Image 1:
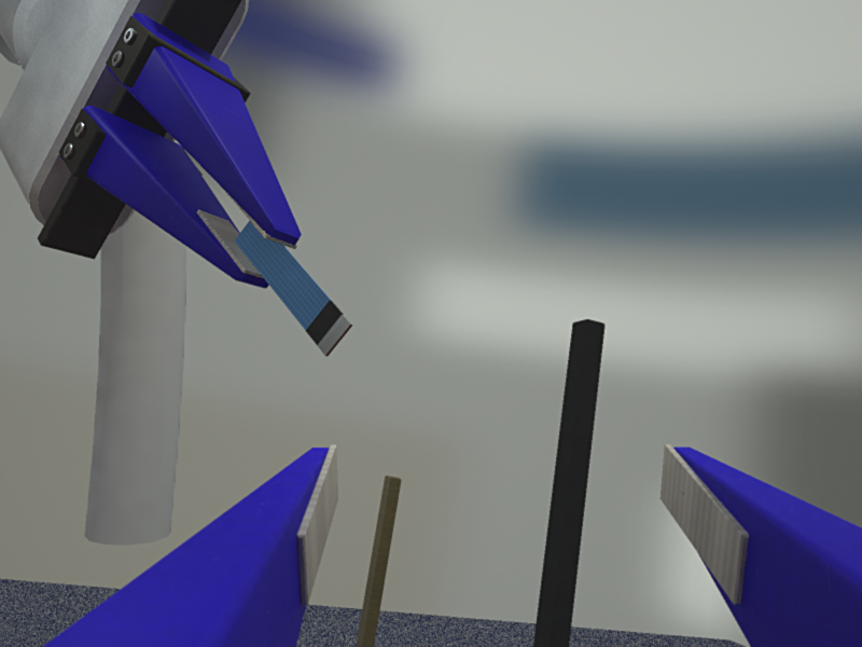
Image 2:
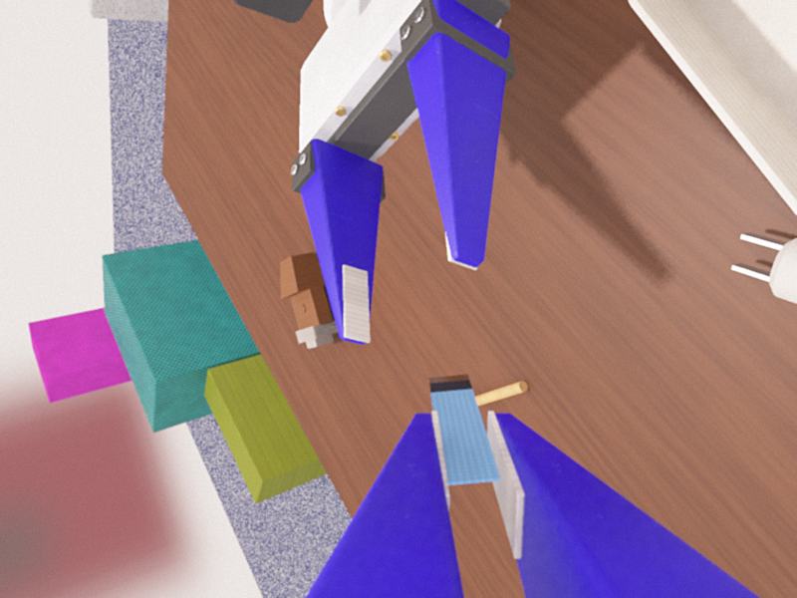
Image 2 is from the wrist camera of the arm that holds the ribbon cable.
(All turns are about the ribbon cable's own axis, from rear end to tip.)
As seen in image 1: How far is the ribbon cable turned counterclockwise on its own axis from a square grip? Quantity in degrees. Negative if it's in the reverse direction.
-5.5
